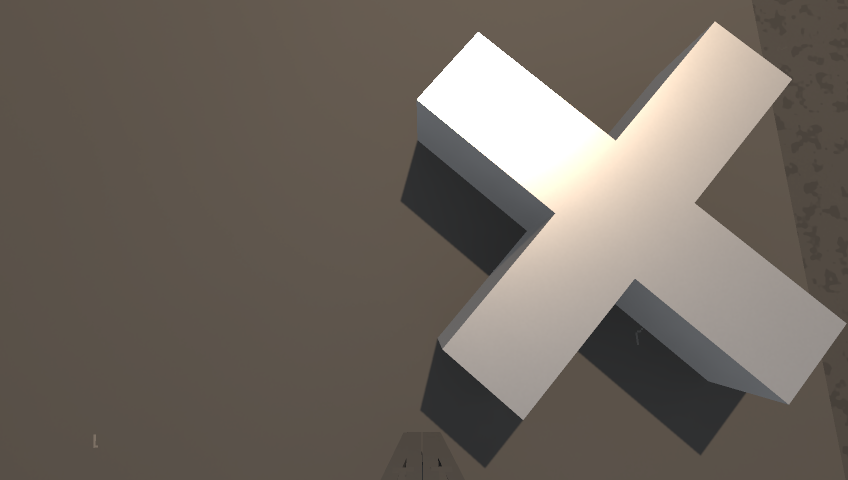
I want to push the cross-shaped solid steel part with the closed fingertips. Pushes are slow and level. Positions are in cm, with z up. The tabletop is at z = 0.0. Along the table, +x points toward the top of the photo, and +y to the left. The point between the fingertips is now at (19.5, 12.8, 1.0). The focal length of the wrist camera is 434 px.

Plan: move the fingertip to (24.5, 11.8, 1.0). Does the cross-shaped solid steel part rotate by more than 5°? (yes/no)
yes

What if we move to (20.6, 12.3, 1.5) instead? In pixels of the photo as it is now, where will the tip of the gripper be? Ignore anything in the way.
(444, 402)
